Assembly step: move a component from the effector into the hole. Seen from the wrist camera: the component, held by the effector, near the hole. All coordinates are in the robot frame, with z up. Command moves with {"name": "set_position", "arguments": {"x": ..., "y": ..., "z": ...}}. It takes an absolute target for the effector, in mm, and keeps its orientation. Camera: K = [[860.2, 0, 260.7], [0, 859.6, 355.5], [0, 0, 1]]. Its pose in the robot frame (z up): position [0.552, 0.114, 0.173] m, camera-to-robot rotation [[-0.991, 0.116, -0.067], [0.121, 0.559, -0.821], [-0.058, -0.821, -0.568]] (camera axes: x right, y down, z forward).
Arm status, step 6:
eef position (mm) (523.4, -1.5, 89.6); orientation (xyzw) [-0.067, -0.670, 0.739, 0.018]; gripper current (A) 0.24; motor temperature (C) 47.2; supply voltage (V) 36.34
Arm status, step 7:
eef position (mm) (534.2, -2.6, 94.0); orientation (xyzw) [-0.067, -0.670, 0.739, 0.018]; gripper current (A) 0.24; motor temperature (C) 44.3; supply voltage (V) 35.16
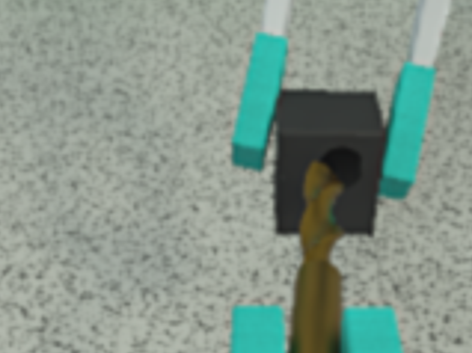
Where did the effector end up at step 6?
(523.4, -1.5, 89.6)

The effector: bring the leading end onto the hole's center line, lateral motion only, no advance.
{"name": "set_position", "arguments": {"x": 530.0, "y": -2.4, "z": 90.9}}
